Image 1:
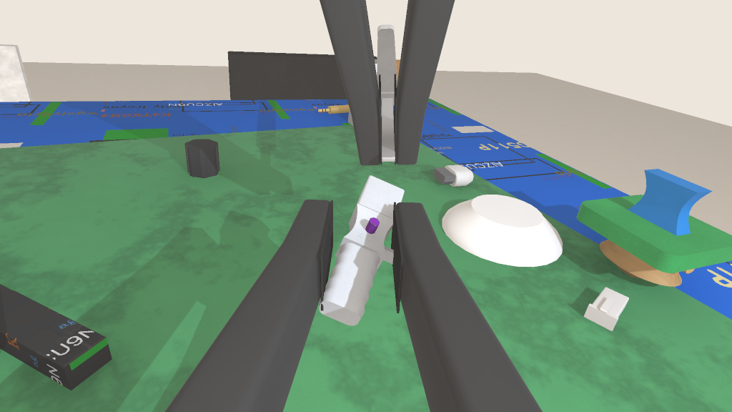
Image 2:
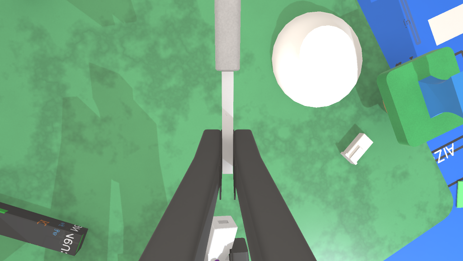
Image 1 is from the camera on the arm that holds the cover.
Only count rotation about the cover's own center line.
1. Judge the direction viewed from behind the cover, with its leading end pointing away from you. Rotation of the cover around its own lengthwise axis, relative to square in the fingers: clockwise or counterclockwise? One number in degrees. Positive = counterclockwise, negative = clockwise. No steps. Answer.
-18

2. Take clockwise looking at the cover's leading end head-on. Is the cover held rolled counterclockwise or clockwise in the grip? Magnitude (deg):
Counterclockwise, 18°

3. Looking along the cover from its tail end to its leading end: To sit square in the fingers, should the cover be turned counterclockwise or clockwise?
Counterclockwise

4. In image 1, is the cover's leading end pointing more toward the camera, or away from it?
Away
